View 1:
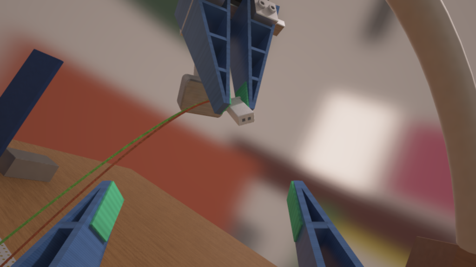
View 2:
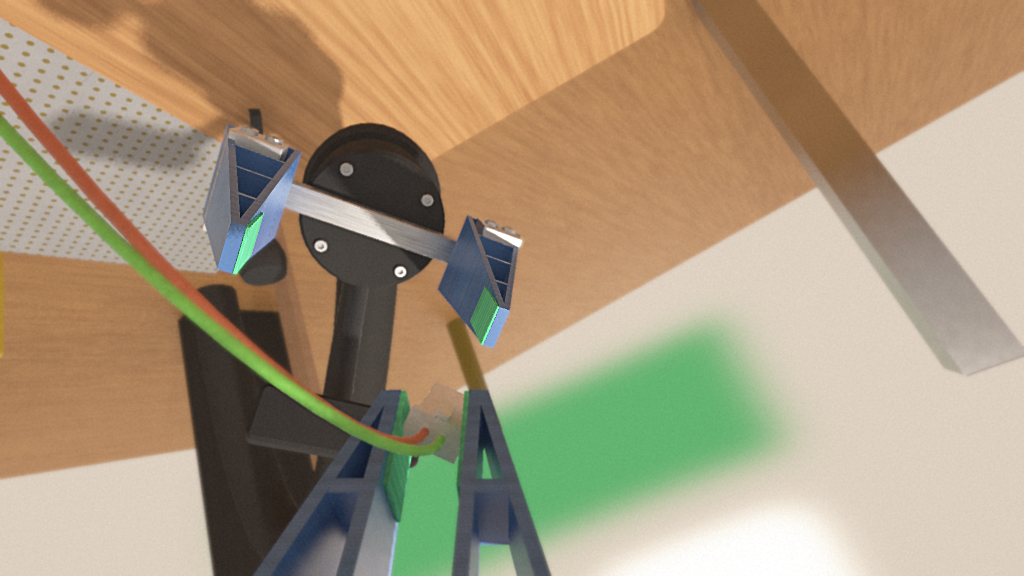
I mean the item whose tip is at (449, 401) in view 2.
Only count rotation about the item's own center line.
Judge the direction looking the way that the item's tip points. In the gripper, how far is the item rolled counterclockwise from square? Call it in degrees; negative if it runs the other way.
-25
